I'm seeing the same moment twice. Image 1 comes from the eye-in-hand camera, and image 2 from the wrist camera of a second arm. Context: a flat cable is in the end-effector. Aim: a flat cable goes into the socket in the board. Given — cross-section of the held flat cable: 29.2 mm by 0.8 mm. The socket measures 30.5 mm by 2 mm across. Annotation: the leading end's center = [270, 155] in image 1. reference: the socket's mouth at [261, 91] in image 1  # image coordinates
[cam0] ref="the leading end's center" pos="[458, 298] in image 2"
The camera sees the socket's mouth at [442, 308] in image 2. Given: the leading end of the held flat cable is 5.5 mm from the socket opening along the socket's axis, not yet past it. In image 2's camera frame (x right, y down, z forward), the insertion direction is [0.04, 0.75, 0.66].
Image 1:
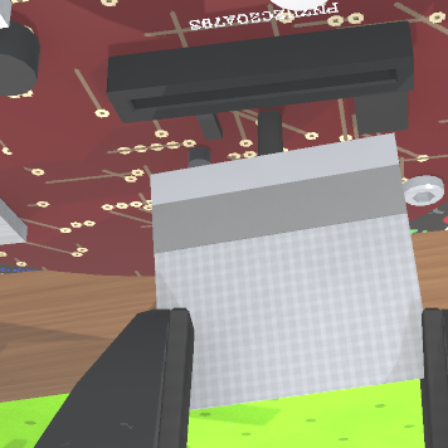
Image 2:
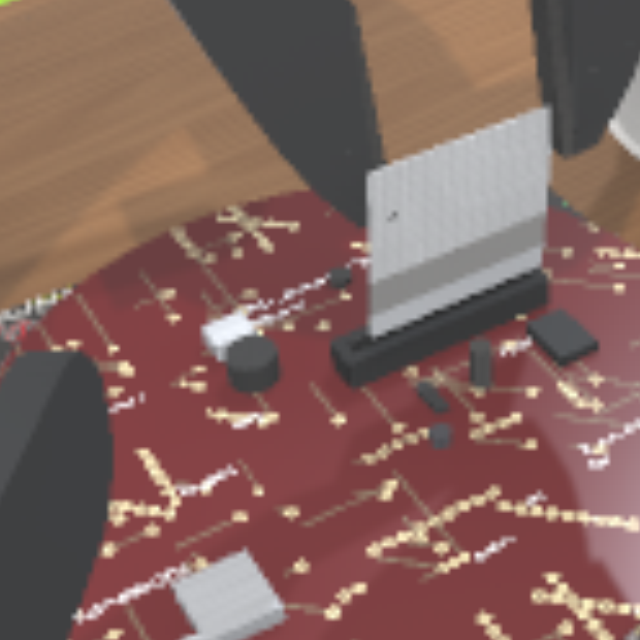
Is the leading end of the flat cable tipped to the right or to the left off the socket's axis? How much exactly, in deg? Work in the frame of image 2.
Left, 5 degrees
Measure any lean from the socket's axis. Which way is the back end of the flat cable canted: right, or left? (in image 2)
It's canted right.
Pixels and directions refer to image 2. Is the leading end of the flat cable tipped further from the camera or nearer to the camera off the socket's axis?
Further
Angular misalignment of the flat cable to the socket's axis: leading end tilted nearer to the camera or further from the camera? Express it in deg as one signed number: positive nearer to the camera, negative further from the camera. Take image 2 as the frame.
-3
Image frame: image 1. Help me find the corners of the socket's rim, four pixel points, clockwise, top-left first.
[129, 101], [394, 70], [394, 81], [135, 111]
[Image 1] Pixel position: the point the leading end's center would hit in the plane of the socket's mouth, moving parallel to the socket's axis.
[269, 116]
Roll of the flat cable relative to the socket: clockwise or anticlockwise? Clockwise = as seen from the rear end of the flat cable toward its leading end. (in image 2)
Anticlockwise
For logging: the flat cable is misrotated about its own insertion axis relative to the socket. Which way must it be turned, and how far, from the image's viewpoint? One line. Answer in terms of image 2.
clockwise 3 degrees
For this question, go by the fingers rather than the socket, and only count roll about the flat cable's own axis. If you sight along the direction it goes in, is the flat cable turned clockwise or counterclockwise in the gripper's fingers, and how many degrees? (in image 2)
Counterclockwise, 9 degrees
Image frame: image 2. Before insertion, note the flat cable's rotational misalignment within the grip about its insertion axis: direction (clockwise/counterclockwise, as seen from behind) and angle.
Counterclockwise, 9°
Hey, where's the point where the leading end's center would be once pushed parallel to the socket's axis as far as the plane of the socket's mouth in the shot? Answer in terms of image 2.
[460, 327]
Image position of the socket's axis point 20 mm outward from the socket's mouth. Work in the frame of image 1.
[267, 248]
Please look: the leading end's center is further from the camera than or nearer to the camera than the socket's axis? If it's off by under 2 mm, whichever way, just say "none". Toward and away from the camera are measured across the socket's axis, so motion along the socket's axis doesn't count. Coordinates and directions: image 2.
Nearer
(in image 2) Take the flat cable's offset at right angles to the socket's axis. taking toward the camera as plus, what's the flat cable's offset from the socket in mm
+5 mm
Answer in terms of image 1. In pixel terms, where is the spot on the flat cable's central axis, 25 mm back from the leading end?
[292, 364]
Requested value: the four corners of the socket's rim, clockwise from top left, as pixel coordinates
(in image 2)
[348, 343], [524, 268], [531, 275], [354, 351]
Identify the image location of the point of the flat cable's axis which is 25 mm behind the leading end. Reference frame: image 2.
[463, 159]
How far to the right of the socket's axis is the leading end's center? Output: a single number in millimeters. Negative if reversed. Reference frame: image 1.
+1
